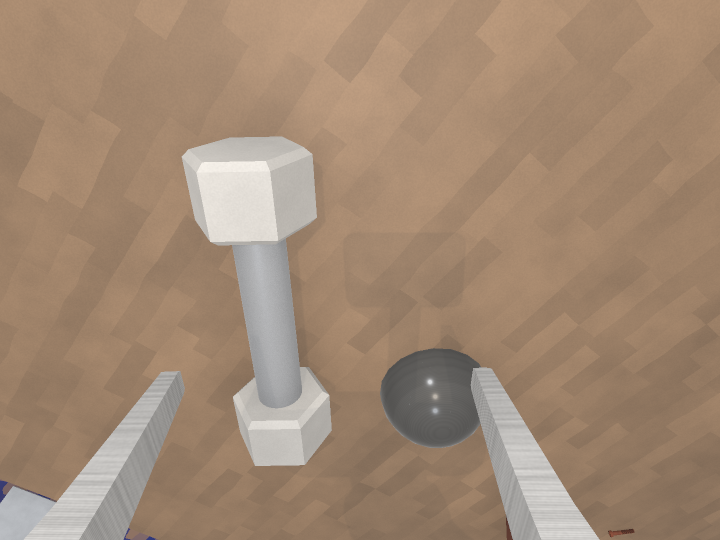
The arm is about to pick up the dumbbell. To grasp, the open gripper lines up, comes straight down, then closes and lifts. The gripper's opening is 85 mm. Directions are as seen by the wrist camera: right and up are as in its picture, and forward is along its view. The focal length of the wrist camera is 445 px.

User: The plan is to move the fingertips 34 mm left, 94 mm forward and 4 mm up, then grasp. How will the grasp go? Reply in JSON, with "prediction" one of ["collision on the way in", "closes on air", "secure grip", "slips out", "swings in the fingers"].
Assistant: {"prediction": "secure grip"}

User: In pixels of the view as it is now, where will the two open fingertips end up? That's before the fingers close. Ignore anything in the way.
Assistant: (190, 325) and (358, 323)

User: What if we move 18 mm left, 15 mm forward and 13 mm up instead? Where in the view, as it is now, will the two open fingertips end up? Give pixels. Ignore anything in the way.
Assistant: (145, 329) and (405, 326)

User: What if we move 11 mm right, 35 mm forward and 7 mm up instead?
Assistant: (249, 337) and (477, 335)

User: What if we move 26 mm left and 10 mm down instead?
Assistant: (93, 413) and (383, 409)

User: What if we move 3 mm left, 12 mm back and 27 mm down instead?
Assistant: (152, 491) and (471, 487)
